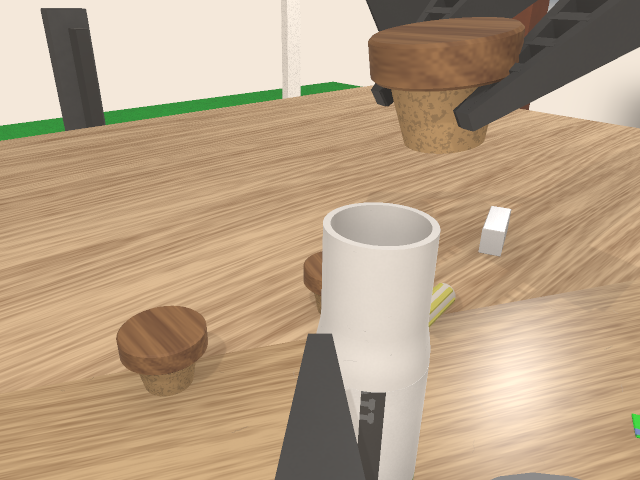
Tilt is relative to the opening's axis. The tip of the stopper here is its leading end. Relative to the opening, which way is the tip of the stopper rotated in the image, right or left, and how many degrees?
Right, 7 degrees

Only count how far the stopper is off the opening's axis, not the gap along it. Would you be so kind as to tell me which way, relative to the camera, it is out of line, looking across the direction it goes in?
Away from the camera

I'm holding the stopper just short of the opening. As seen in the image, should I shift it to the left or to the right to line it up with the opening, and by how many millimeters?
To the left, 17 mm

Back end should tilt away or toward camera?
away

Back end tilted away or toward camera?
toward
